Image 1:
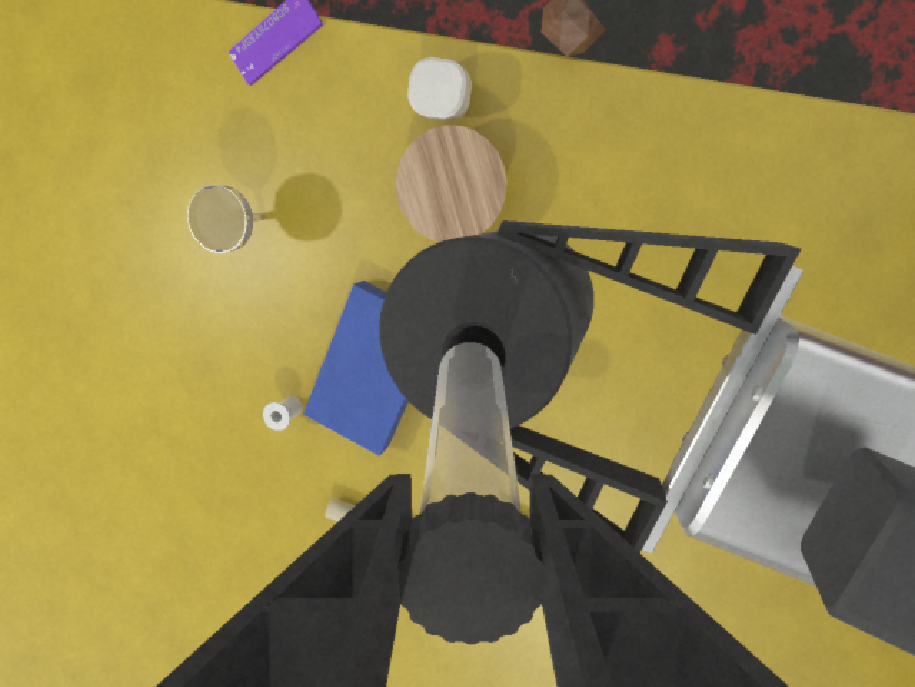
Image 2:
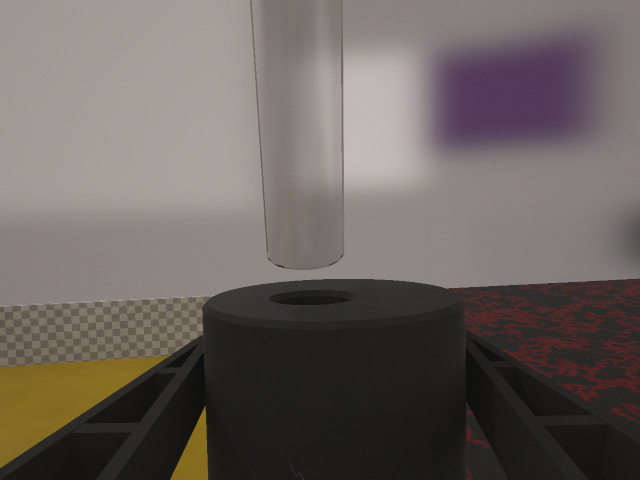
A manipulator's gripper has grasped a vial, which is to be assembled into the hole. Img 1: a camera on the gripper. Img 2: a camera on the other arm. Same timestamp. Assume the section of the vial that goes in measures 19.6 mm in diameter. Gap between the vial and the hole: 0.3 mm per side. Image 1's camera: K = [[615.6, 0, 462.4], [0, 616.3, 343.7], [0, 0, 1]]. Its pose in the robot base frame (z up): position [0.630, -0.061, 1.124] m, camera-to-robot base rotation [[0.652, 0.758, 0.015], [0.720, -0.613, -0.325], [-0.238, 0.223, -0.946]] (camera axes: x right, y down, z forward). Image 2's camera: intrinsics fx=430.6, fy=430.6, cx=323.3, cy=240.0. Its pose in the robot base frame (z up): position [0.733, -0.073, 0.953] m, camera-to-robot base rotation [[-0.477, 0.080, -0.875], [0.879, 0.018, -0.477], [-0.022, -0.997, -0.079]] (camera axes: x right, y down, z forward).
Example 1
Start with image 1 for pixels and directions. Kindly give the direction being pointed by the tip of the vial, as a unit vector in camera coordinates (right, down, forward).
[0.01, -0.30, 0.95]
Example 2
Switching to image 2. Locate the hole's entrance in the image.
(313, 296)
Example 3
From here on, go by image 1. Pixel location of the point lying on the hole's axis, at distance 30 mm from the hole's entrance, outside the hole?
(447, 380)
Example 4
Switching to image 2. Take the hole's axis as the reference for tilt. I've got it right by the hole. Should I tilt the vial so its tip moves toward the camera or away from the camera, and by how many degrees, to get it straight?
Tip toward the camera, 16°
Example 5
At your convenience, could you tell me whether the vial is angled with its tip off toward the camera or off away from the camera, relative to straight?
Away
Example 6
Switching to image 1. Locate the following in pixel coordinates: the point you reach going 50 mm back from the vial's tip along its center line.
(470, 443)
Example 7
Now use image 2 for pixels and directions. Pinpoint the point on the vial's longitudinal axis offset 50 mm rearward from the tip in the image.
(297, 39)
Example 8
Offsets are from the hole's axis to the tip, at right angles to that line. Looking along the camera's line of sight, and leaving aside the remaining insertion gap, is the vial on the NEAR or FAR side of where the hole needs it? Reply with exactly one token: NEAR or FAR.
NEAR
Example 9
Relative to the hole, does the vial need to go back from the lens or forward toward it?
Back from the lens, 1.9 mm.
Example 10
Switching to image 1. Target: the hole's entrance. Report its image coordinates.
(475, 356)
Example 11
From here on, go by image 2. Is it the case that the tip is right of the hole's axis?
No
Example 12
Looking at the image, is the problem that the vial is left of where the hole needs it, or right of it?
It's left of it.
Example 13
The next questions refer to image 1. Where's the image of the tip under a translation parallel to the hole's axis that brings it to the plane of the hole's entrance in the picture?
(478, 363)
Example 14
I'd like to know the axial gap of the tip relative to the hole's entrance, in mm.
10.5 mm
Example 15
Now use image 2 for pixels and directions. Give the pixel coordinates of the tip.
(305, 256)
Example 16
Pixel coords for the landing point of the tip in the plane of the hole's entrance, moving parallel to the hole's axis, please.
(306, 298)
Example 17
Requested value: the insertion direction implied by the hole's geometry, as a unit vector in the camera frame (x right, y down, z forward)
[0.02, 1.00, 0.04]
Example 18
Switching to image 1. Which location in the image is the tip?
(470, 370)
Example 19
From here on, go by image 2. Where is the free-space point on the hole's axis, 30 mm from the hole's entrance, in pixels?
(310, 179)
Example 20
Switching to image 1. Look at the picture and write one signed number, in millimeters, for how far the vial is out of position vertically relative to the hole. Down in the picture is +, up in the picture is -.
+2.2 mm
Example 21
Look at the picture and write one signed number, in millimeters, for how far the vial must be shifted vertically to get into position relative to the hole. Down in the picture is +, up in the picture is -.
-2.2 mm
